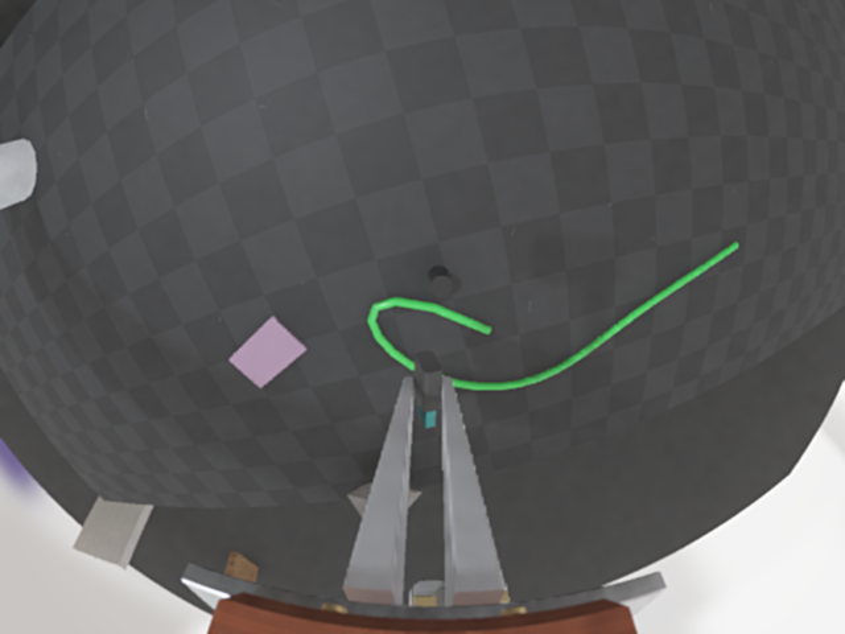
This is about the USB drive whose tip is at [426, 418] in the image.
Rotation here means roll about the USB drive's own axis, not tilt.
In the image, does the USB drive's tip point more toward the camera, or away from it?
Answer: away
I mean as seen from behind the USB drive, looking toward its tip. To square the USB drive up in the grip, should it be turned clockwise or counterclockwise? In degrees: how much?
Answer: 19° clockwise
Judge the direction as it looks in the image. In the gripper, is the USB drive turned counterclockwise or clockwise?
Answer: counterclockwise
